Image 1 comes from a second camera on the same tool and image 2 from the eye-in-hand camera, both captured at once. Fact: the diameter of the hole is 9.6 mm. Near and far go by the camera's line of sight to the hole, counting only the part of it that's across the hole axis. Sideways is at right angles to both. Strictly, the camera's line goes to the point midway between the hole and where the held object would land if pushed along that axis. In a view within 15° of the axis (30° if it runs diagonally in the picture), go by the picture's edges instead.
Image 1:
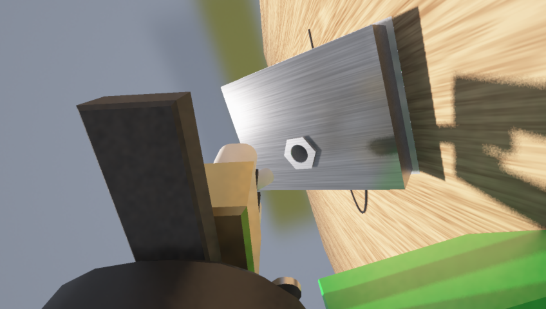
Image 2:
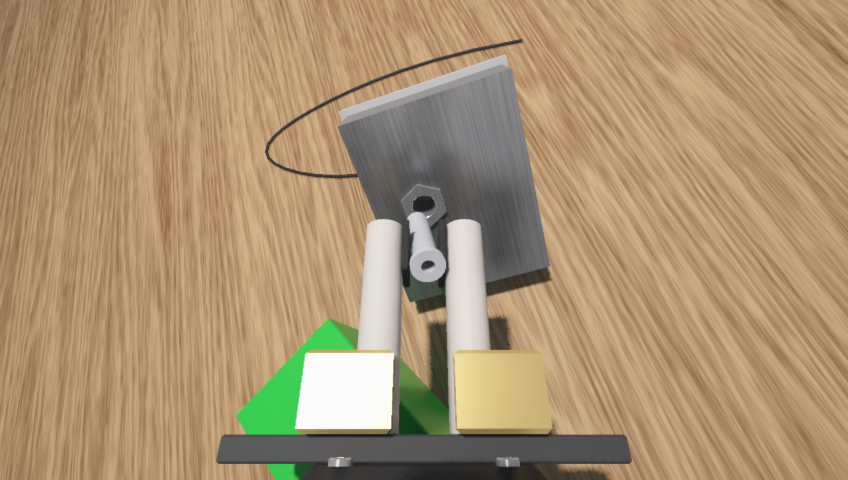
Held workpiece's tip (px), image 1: [267, 175]
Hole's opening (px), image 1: [299, 153]
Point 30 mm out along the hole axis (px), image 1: [264, 179]
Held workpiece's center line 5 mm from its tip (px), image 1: [260, 179]
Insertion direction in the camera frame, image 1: [0.57, -0.37, 0.74]
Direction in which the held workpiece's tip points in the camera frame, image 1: [0.60, -0.25, 0.76]
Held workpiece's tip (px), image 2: [417, 222]
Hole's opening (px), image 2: [424, 206]
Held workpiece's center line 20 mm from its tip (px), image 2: [423, 247]
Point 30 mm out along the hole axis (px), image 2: [424, 240]
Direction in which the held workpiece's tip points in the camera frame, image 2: [-0.11, -0.43, 0.90]
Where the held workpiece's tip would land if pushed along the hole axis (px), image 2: [417, 198]
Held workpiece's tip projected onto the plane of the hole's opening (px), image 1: [292, 156]
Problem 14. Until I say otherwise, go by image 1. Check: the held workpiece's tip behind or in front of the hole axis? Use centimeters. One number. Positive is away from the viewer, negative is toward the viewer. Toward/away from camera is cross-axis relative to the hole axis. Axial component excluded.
+0.45
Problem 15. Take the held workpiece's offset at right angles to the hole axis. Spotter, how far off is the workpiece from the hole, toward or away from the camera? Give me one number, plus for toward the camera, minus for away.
-4.5 mm
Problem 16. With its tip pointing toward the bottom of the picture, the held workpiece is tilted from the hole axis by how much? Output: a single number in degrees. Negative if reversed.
+6
